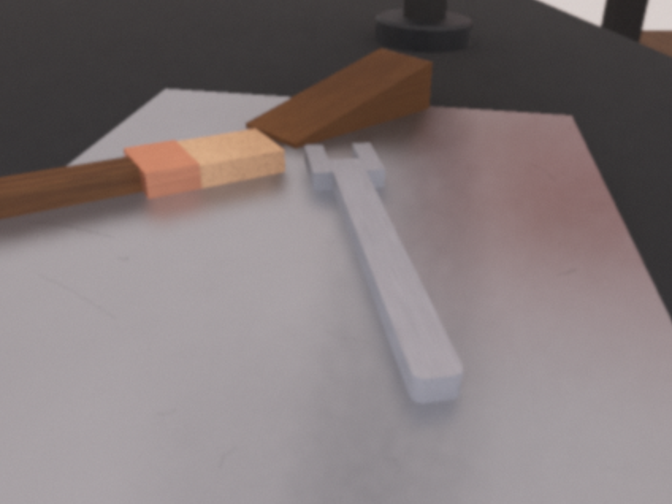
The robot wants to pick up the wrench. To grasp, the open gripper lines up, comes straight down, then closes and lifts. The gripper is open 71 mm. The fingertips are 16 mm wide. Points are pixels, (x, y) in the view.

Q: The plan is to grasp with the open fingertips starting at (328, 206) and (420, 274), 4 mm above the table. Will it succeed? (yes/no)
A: no
